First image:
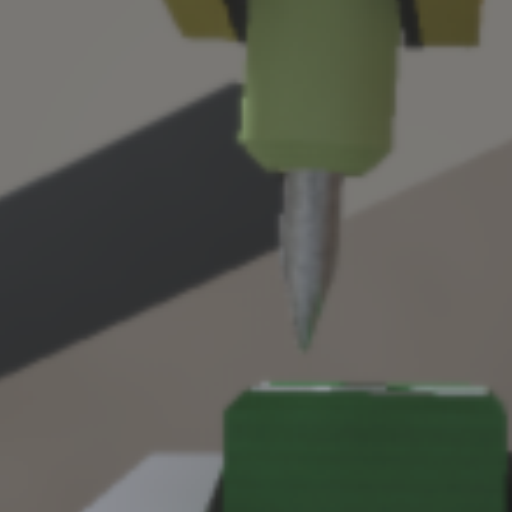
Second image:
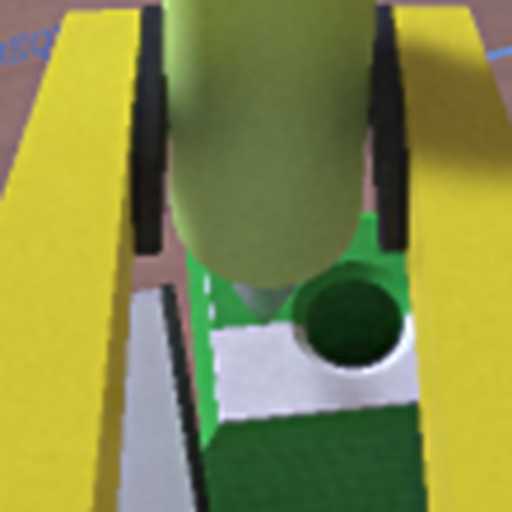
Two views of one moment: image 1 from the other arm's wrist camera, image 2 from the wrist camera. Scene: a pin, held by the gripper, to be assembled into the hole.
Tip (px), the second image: (264, 322)
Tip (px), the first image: (303, 350)
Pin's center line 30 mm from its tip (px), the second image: (268, 91)
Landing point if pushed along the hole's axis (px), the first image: (302, 386)
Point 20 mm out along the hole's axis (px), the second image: (345, 162)
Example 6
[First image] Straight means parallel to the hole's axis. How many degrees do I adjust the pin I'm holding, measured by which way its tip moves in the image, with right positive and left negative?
3°
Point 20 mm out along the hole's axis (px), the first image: (384, 145)
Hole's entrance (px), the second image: (353, 317)
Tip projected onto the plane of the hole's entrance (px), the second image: (266, 343)
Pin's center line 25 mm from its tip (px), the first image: (323, 44)
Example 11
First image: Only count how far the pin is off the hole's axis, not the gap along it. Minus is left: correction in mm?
6 mm
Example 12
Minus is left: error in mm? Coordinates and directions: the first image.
-6 mm
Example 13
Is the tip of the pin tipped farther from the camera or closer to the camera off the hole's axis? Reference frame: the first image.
Farther
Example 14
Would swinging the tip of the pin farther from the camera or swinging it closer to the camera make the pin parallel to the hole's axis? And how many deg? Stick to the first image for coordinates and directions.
Closer, 3°
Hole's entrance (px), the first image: (380, 387)
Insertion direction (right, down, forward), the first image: [-0.02, 1.00, -0.03]
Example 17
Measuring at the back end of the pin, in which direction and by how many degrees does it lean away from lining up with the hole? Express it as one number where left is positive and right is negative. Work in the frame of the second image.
-3°
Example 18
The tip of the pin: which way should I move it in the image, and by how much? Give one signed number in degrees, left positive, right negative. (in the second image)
-3°
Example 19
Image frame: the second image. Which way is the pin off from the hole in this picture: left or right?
left
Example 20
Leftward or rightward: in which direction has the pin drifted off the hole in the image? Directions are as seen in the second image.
Leftward
